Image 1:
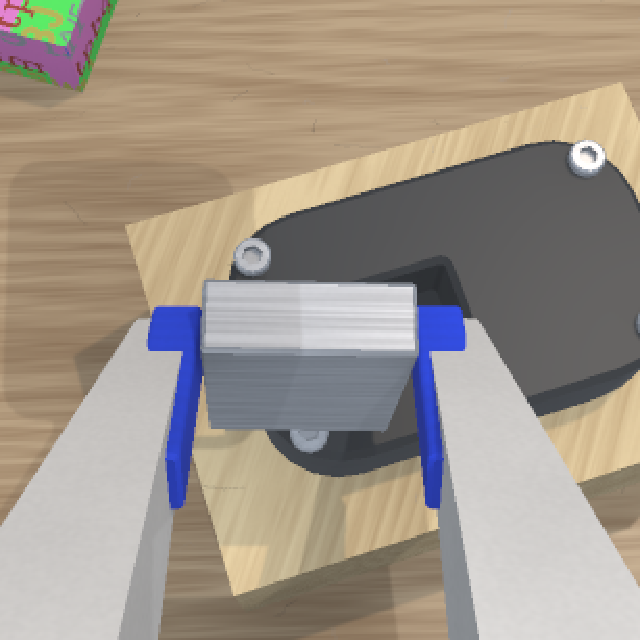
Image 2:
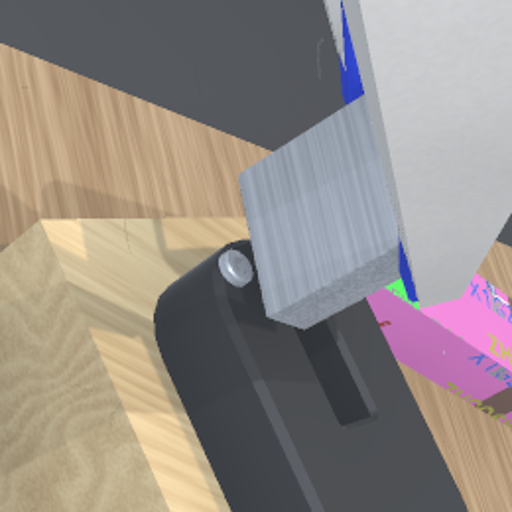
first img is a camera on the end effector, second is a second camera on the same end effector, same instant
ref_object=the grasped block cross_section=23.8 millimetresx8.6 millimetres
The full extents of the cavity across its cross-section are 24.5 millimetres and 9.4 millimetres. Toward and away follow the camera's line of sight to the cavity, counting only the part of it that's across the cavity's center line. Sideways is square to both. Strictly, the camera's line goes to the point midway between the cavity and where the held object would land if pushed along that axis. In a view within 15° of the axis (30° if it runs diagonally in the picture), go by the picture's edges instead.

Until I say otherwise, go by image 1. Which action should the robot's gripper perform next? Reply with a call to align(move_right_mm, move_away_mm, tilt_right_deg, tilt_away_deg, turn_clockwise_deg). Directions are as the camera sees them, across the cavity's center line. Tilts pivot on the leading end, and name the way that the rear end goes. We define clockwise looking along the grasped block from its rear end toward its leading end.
align(9.1, 14.8, -2, -3, -18)
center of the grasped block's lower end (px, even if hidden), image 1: (298, 400)
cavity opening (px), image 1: (375, 314)
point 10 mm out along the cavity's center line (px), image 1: (379, 291)
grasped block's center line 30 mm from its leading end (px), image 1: (309, 323)
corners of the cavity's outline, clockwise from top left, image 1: (283, 309), (444, 260), (467, 319), (303, 369)
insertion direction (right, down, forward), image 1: [-0.02, 0.29, 0.96]
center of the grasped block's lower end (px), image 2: (269, 252)
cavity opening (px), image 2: (326, 347)
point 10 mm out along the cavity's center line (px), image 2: (374, 318)
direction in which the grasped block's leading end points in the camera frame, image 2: [-0.80, 0.39, 0.45]
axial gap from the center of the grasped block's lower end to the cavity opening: 0.0044 m
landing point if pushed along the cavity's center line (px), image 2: (248, 267)
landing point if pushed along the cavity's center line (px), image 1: (298, 407)
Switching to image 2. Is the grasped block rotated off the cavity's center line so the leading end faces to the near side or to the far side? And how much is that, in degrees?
near side, 1°
